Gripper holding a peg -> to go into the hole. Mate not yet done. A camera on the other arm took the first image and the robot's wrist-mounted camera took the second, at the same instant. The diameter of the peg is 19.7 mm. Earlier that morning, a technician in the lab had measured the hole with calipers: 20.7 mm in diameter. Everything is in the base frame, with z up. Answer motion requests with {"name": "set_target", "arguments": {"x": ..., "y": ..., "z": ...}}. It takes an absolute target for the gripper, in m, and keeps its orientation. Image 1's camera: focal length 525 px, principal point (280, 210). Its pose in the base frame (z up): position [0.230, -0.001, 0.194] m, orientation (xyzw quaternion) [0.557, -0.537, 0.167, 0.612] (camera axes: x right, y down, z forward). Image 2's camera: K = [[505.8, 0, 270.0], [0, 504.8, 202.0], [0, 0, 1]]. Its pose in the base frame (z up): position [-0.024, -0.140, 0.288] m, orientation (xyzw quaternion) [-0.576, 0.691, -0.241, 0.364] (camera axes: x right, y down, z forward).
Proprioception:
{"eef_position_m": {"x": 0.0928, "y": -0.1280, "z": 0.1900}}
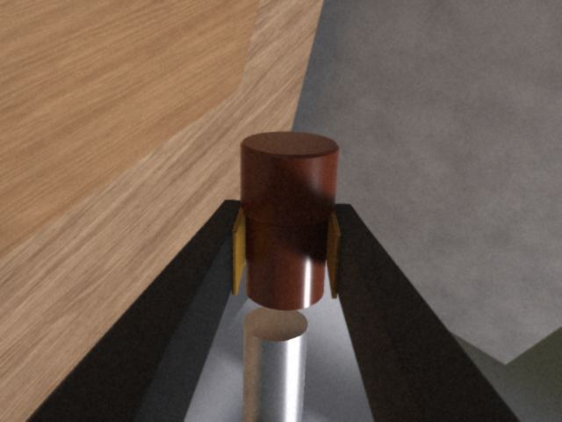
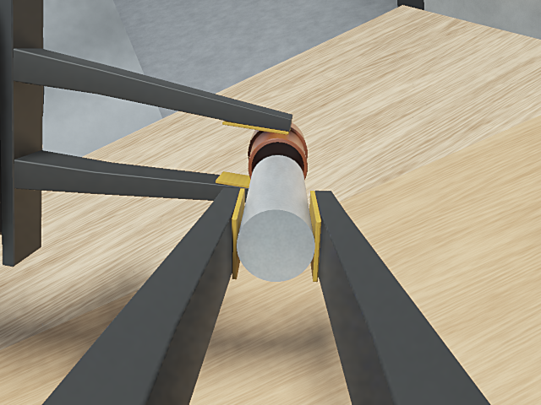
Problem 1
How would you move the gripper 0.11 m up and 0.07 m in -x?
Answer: {"name": "set_target", "arguments": {"x": 0.0228, "y": -0.1280, "z": 0.3000}}

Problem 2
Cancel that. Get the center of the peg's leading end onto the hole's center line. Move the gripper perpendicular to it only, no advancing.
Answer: {"name": "set_target", "arguments": {"x": 0.0936, "y": -0.1286, "z": 0.1920}}
